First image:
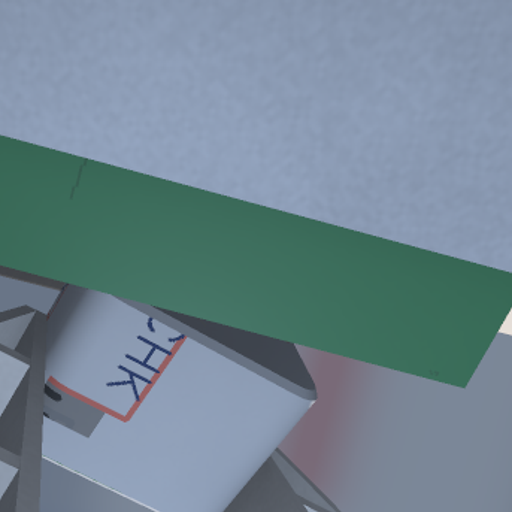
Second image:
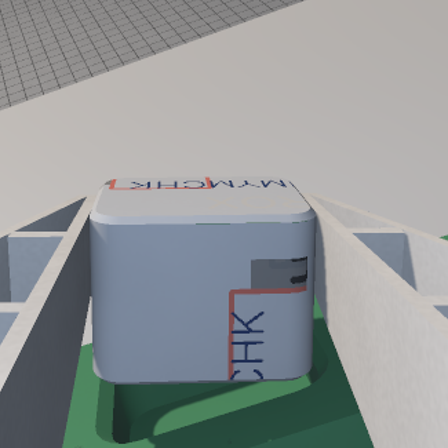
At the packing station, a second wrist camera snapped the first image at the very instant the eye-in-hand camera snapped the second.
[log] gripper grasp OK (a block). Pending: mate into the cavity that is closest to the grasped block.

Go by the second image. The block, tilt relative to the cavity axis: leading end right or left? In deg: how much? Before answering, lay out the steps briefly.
Leading end at (200, 344)
20 mm back along its center line: (200, 221)
If it were straight, that would be at (165, 226)
The difference has a component of 34.4 px right
At about 6.56 px/mm, that's 34.4 / 6.56 = 5.2 mm
Its tail end leans asin(5.2 / 20) = 15° that way, so its leading end points left
=> 15° left
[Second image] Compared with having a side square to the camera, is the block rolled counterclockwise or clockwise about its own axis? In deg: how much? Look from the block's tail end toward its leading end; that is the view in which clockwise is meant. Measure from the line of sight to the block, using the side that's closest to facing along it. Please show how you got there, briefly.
Across its leading end, its midline runs from (103, 346) to (295, 342)
Square to the camera, that would run from (104, 344) to (296, 345)
So it's rolled about 3° counterclockwise
=> 3° counterclockwise
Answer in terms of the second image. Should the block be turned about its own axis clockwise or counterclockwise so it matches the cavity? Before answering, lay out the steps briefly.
Across its leading end, its midline runs from (103, 346) to (295, 342)
Matched to the cavity, that would run from (103, 349) to (294, 340)
So it's rolled about 3° clockwise
=> counterclockwise
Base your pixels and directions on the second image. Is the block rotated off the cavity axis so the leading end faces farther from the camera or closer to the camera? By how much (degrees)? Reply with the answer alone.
2° farther
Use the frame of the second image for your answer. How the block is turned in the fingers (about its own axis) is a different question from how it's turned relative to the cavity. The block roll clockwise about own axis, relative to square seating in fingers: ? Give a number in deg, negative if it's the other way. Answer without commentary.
0
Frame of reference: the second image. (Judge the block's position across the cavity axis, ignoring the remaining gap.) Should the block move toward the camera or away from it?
away
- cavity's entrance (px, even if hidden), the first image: (217, 254)
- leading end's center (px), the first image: (204, 304)
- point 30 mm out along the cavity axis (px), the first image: (151, 442)
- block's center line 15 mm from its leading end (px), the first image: (143, 392)
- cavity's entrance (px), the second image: (206, 365)
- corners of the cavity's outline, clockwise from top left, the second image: (112, 358), (284, 306), (323, 374), (106, 442)
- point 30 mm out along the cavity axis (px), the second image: (156, 194)
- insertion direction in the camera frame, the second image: [0.27, 0.95, 0.14]
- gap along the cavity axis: 5.6 mm
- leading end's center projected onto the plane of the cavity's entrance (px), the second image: (209, 376)
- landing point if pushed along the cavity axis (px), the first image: (218, 263)
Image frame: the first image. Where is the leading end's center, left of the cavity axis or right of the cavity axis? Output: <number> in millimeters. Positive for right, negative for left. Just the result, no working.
0.5
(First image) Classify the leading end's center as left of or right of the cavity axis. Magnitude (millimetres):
0.5 mm right
